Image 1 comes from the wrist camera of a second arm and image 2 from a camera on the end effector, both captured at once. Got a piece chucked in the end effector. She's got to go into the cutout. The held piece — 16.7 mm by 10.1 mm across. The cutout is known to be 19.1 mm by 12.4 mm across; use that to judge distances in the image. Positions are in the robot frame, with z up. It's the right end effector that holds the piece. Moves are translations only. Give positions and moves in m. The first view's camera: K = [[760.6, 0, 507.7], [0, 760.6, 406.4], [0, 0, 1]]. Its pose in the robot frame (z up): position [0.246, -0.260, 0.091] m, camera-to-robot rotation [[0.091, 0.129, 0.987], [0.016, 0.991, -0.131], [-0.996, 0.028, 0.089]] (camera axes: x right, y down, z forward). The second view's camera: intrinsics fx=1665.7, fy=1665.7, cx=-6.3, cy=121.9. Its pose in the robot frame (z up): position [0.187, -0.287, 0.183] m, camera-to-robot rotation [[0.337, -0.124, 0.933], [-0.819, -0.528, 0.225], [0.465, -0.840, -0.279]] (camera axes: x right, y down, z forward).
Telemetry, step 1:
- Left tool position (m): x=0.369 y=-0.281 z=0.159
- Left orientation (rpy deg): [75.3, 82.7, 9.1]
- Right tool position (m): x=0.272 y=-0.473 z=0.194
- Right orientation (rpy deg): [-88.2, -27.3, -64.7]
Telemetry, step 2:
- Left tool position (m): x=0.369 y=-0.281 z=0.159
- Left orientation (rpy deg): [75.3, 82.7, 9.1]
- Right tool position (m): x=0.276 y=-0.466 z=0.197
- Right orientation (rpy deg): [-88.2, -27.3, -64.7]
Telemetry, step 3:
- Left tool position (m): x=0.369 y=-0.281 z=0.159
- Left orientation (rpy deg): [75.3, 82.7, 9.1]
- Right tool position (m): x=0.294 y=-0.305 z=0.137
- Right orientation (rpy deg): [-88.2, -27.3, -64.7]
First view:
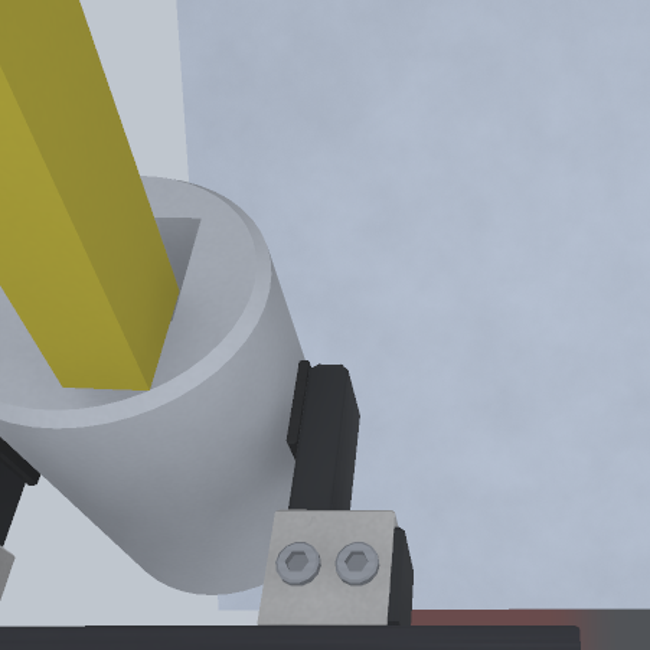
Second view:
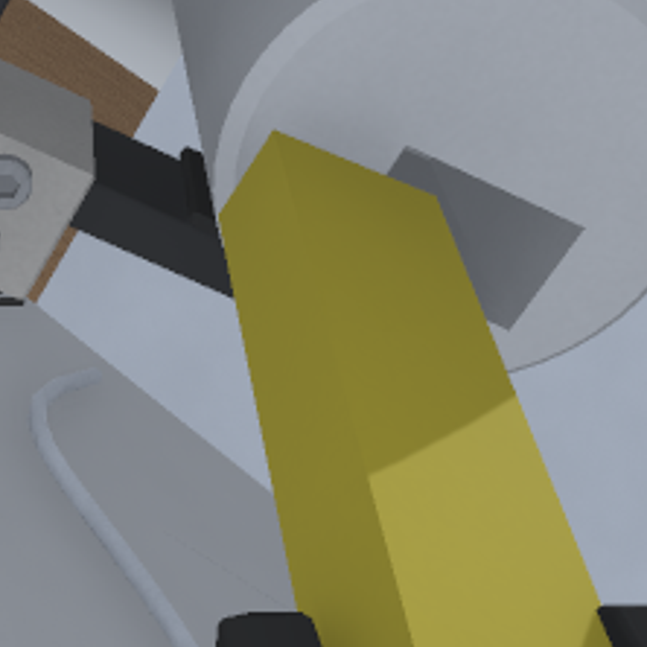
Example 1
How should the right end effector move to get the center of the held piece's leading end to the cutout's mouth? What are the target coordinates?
x=0.301 y=-0.317 z=0.139
